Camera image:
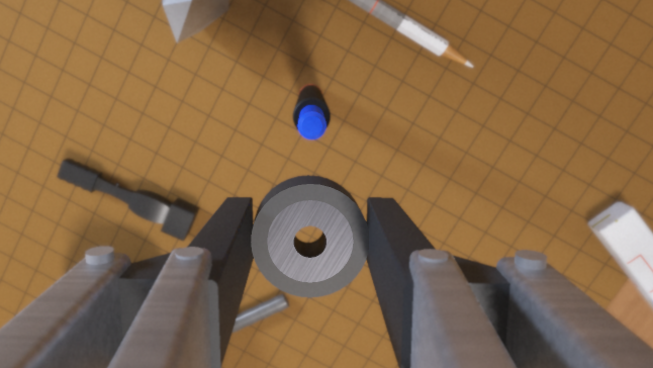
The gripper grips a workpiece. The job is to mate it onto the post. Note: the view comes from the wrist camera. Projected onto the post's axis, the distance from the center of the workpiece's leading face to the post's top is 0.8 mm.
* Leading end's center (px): (308, 227)
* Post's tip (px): (312, 126)
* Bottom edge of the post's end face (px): (311, 136)
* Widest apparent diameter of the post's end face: 20 px
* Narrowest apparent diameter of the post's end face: 20 px
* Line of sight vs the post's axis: 7°
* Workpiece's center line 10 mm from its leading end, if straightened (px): (308, 240)
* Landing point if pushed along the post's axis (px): (308, 226)
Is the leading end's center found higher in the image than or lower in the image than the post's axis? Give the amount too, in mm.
Lower, 27 mm
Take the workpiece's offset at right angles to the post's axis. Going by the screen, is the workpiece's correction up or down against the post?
The correction is up on the screen.
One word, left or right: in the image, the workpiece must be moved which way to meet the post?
right
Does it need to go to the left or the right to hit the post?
right
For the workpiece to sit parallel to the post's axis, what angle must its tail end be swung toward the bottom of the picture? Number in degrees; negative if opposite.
1
